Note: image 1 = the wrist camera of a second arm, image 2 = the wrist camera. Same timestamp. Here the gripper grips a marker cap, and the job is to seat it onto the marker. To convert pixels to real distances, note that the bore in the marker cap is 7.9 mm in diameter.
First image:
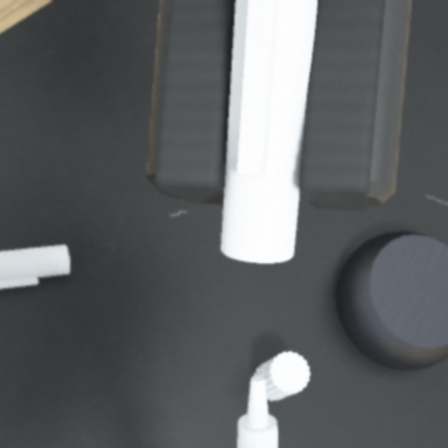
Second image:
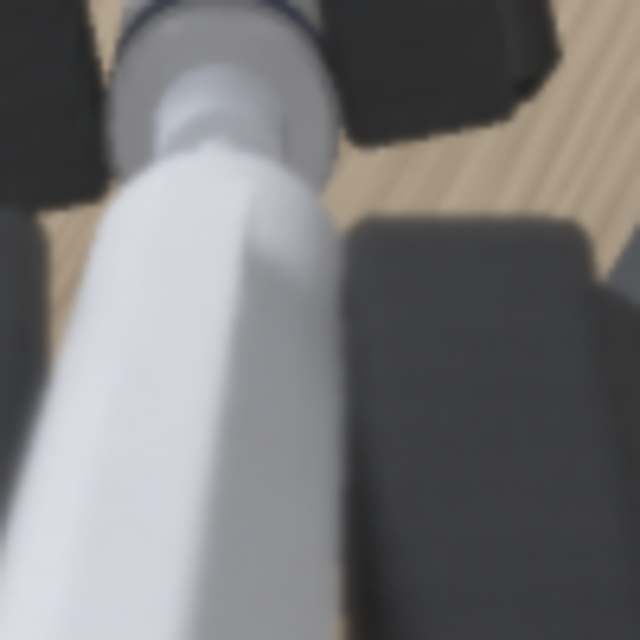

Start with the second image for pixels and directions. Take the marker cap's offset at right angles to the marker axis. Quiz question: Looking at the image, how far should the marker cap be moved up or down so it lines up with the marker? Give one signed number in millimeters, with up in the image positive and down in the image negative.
-1.5 mm
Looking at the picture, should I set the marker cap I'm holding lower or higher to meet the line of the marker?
lower
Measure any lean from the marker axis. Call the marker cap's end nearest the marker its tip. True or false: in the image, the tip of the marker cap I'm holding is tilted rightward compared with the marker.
True
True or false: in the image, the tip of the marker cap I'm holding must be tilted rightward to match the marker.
False
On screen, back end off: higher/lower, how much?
Lower, 5°
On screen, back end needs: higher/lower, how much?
Higher, 5°
